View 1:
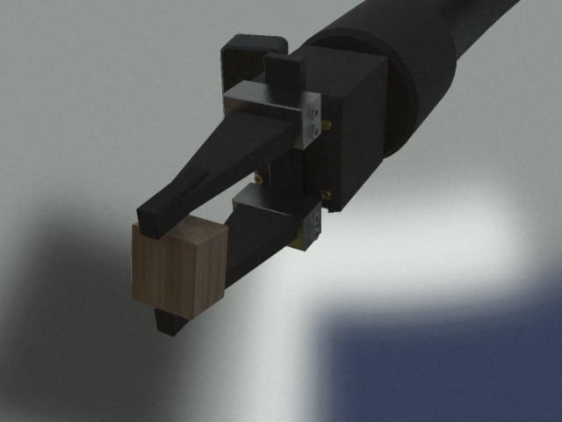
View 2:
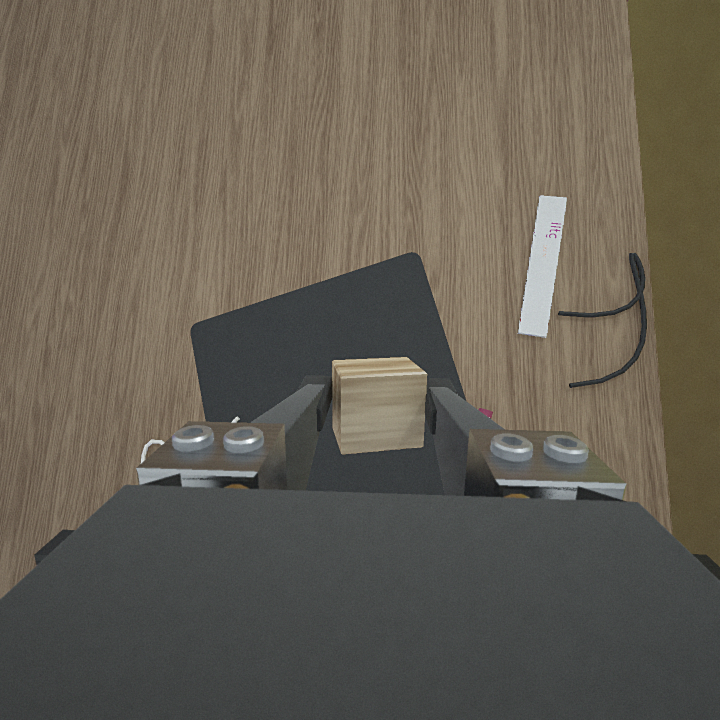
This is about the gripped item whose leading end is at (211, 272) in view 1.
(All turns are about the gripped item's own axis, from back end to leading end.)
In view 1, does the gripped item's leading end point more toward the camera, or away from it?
Toward
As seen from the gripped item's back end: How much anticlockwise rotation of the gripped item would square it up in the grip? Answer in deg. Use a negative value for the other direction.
-14
